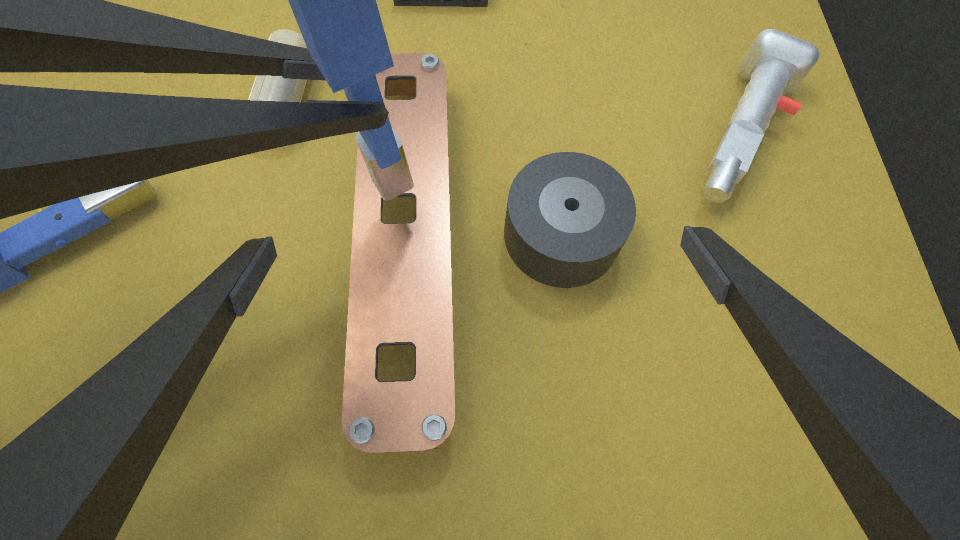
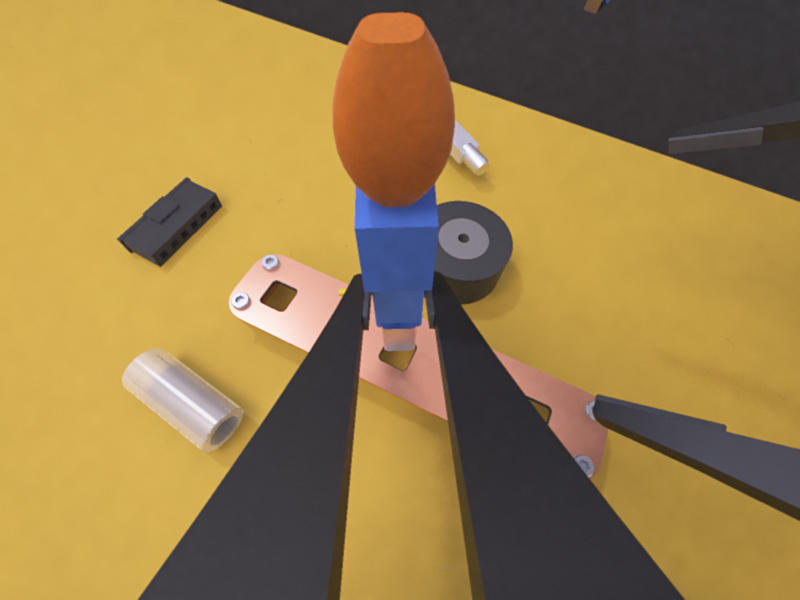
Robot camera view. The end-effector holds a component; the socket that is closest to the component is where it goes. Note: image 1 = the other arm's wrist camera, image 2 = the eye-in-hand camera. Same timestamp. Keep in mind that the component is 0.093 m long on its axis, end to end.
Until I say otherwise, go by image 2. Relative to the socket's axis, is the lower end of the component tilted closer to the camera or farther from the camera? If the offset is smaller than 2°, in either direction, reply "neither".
farther

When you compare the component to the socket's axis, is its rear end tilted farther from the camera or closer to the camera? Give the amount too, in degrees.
3.4° closer
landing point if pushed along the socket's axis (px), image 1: [398, 207]
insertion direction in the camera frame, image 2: [-0.04, 0.48, 0.88]
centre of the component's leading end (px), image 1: [393, 183]
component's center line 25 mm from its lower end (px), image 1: [373, 124]
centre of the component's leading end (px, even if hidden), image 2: [399, 336]
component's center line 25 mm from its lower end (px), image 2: [398, 302]
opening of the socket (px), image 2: [397, 352]

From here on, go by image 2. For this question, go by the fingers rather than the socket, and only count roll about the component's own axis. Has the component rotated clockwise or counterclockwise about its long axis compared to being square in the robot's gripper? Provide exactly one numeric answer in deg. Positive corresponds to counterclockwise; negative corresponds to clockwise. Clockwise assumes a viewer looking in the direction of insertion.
0.0
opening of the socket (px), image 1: [398, 208]
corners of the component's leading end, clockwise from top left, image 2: [384, 323], [413, 322], [414, 349], [384, 350]
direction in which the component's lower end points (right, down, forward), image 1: [0.06, 0.43, 0.90]
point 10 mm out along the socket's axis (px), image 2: [399, 340]

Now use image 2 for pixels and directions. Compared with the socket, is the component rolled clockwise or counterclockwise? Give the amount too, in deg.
27.1° counterclockwise

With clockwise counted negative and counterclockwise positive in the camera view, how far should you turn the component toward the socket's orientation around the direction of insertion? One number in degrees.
-27.1°

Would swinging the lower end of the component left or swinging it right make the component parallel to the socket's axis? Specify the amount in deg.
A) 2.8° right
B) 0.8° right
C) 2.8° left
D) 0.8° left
C

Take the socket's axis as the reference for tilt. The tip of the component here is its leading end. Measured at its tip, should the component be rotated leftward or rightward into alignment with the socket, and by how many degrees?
Leftward, 2.8°
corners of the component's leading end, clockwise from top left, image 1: [371, 179], [400, 165], [414, 187], [385, 202]
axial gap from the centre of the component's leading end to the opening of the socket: 13 mm
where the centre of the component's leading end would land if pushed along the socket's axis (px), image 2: [397, 351]
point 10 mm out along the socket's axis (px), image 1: [394, 190]

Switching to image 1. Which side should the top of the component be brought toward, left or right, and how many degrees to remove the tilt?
Right, 3.7°

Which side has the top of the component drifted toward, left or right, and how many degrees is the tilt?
Left, 3.7°
